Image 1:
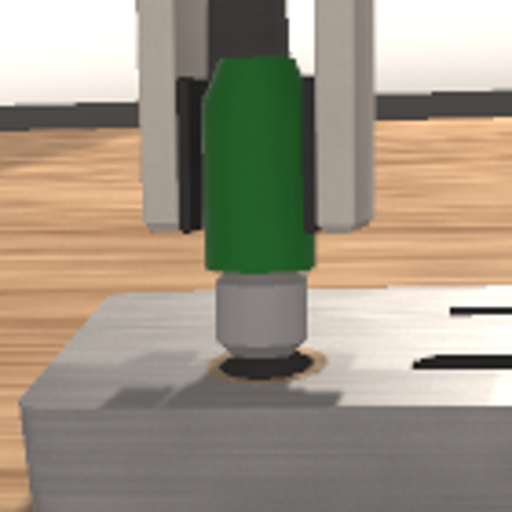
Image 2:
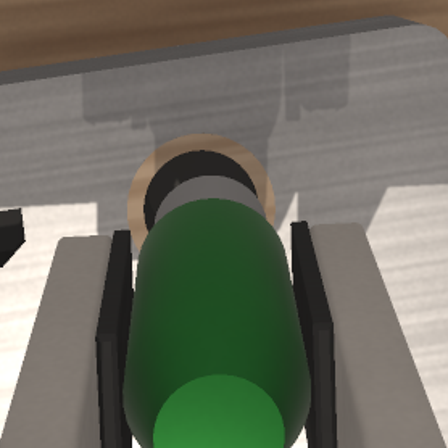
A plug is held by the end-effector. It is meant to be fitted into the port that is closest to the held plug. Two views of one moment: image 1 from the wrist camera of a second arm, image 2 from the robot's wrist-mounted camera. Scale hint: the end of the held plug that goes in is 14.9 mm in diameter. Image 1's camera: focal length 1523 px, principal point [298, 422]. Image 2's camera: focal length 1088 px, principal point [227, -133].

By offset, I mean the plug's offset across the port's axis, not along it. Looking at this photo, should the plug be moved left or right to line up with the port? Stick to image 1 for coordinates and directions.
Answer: It should be moved right.

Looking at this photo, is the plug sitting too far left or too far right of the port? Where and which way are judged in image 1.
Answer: It's sitting too far left.

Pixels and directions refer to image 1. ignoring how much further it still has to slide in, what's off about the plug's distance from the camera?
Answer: it's too far

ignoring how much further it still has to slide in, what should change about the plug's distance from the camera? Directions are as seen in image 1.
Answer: make it closer

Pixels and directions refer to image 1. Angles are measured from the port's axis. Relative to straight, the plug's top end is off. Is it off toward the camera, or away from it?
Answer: away

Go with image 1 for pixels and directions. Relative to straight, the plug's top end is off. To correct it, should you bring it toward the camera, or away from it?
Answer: toward

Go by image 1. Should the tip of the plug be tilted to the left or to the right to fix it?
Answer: The tip should be tilted to the right.
